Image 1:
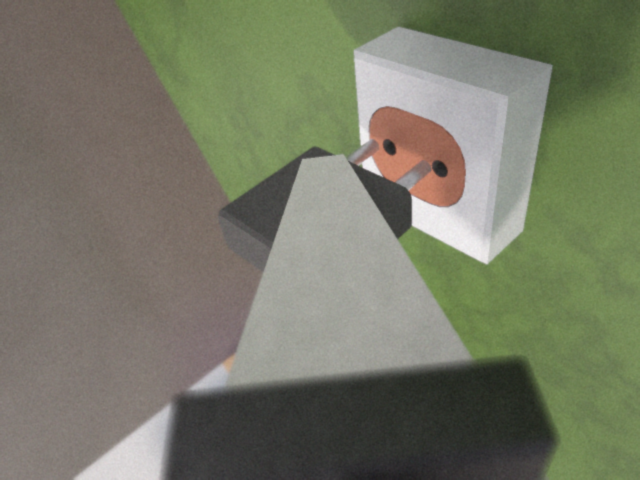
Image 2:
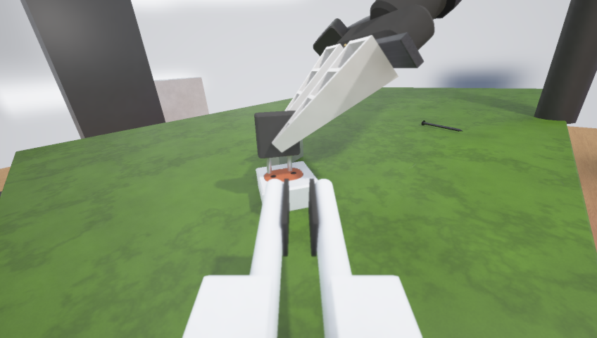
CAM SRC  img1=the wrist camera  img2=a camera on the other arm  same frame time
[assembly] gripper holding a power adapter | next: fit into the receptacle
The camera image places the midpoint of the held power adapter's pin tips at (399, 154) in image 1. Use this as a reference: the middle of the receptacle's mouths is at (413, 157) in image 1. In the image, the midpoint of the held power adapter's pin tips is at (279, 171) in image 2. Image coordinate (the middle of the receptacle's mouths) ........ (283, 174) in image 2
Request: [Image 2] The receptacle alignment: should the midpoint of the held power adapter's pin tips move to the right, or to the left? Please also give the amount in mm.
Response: Right, 3.1 mm

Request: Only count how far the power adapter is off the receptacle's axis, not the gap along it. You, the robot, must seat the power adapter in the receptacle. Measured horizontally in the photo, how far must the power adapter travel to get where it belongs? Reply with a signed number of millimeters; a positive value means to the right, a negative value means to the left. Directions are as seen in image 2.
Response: +3.1 mm

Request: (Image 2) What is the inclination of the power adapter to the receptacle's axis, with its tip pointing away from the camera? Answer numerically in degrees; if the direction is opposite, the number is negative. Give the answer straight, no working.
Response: 1

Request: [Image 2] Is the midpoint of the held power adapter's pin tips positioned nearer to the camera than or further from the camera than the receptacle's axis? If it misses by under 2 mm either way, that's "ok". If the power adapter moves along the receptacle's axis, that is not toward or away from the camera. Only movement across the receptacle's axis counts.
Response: ok

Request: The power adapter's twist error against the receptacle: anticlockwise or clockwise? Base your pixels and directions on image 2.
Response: The twist error is clockwise.

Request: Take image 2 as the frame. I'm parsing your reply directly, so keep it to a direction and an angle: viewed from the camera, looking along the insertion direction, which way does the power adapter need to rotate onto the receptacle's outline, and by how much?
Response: counterclockwise 2°

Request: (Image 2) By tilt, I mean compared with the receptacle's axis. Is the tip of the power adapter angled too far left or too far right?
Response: Too far left

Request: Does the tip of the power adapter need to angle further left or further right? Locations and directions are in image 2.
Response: Further right

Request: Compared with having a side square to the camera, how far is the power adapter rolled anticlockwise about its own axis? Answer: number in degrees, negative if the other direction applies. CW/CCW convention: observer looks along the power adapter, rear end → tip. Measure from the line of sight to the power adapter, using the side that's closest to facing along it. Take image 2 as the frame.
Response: 8

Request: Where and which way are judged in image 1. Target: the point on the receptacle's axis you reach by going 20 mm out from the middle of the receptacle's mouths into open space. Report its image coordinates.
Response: (367, 190)

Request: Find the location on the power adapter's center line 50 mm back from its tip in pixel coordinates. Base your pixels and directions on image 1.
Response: (277, 249)

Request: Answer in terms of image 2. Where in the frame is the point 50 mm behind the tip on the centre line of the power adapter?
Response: (277, 117)

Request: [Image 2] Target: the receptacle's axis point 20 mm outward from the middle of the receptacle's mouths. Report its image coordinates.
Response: (281, 154)

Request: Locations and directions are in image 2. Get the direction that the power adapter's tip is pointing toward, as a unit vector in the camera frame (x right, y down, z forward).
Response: [0.02, 0.92, 0.40]

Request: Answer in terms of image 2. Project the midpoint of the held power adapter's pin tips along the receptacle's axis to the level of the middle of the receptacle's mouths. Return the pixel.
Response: (280, 174)

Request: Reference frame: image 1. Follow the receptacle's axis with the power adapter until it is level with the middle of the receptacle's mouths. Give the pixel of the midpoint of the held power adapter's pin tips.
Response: (405, 150)

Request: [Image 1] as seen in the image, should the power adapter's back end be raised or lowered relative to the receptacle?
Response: it should be raised.

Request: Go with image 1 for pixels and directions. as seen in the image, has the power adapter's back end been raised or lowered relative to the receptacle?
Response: it's been lowered.
